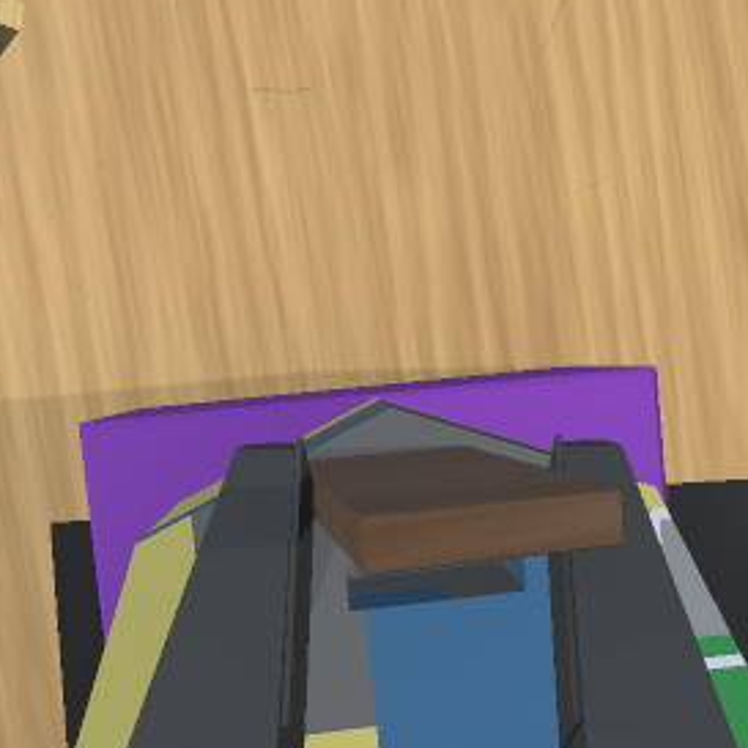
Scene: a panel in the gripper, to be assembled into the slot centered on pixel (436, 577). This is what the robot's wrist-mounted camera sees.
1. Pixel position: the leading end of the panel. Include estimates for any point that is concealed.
[381, 471]

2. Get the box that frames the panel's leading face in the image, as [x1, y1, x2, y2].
[293, 444, 466, 499]

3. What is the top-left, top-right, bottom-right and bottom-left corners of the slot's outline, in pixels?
[344, 563], [522, 543], [526, 590], [349, 611]

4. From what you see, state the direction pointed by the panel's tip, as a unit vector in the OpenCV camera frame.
[-0.23, -0.06, 0.97]

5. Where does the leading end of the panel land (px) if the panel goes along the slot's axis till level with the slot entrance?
[380, 469]

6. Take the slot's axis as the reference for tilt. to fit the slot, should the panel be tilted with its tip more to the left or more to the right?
right

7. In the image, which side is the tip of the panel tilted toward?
Left

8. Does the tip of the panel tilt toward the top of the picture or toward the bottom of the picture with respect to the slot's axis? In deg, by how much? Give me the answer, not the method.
0 degrees

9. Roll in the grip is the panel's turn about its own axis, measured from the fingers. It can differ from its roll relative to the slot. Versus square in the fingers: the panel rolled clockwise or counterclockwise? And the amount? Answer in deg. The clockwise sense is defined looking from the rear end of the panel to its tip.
Counterclockwise, 4 degrees

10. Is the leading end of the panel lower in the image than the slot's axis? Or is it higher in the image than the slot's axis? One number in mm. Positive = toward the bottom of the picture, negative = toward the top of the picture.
-13.5

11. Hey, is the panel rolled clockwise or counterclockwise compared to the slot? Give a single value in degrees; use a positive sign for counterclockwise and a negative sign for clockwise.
-1
